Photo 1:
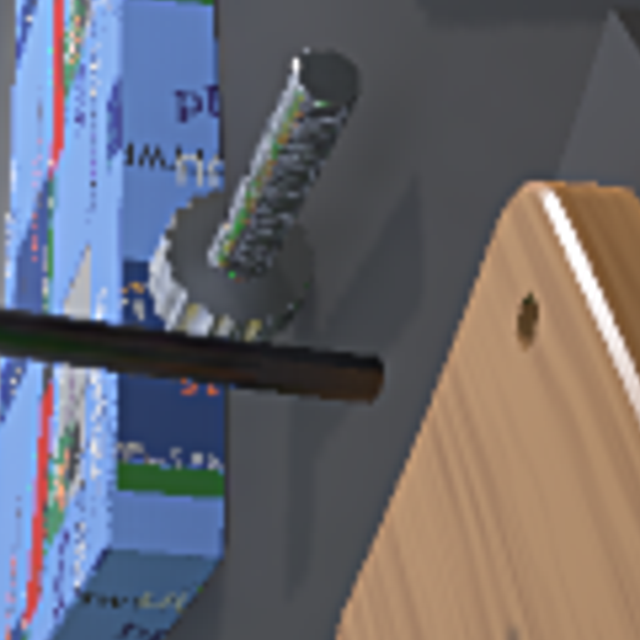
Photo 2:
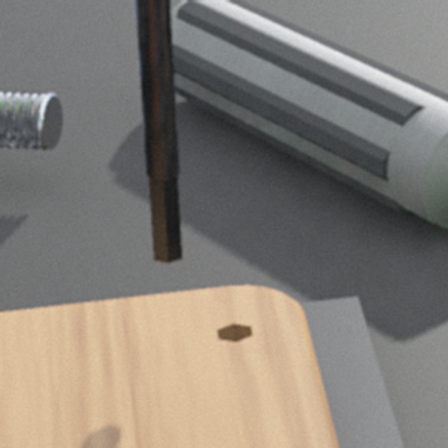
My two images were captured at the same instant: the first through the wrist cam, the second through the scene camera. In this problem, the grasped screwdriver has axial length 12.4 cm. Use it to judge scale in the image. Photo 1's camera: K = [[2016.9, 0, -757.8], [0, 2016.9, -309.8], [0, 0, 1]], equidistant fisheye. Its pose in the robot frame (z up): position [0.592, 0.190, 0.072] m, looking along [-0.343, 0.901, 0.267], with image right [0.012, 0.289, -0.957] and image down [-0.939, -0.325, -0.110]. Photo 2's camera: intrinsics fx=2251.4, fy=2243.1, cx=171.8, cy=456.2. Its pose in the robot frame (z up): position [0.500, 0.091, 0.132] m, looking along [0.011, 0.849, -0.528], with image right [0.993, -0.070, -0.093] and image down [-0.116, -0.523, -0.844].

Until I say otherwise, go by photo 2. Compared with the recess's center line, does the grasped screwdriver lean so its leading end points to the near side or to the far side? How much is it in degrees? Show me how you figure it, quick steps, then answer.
If it were straight, the grasped screwdriver would be seen about 63° from end-on
It's seen about 63° from end-on
Its rear end leans 63 - 63 = 0°
Answer: 0°
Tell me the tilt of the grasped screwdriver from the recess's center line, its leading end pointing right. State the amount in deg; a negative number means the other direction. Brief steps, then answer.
Leading end at (168, 257)
20 mm back along its center line: (157, 84)
If it were straight, that would be at (150, 85)
The difference has a component of 7.8 px right
At about 9.69 px/mm, that's 7.8 / 9.69 = 0.8 mm
Its rear end leans asin(0.8 / 20) = 2° that way, so its leading end points left
Answer: -2
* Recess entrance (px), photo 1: (527, 321)
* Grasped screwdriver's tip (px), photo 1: (377, 380)
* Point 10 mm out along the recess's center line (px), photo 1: (403, 312)
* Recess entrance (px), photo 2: (234, 332)
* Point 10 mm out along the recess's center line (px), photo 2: (227, 252)
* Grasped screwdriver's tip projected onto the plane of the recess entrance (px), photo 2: (176, 337)
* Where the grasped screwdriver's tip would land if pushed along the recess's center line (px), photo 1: (498, 389)
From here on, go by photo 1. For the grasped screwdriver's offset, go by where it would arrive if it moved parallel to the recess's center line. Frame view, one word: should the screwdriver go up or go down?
up
